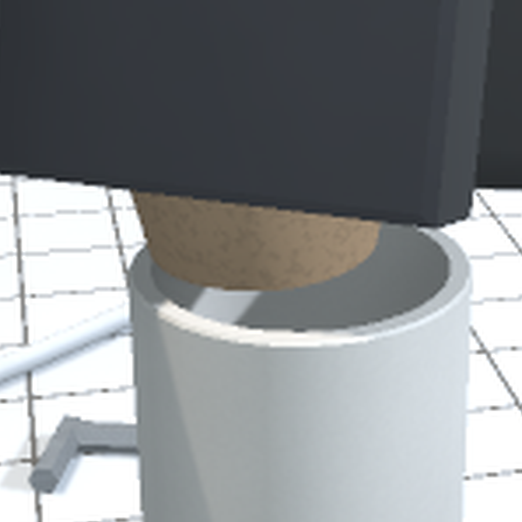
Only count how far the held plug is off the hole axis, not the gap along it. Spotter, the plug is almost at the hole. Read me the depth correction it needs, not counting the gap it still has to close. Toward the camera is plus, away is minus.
+1.6 mm
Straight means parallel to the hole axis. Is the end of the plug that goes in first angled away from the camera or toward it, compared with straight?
away
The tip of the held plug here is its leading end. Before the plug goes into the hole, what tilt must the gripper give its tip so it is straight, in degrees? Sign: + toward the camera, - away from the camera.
+2°
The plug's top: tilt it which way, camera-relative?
Away from the camera.
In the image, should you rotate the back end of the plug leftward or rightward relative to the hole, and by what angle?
Rightward, 2°
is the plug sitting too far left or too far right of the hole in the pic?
too far left
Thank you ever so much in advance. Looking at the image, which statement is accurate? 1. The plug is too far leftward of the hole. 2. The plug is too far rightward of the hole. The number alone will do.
1
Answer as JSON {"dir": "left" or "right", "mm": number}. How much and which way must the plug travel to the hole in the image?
{"dir": "right", "mm": 4.2}
